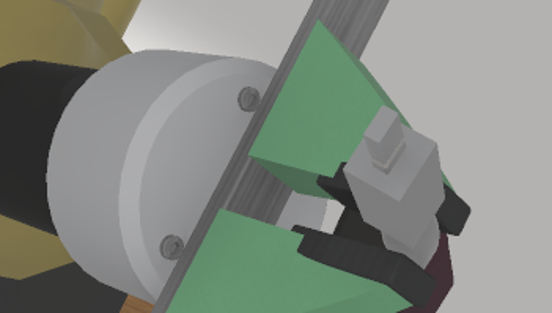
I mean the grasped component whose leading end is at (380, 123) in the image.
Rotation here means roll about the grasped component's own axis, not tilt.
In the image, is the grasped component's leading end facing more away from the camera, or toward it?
Toward
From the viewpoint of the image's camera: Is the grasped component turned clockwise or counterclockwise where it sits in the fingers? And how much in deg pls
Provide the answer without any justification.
7° clockwise
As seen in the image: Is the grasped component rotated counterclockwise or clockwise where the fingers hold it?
Clockwise
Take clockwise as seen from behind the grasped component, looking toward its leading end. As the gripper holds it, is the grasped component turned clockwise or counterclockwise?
Counterclockwise
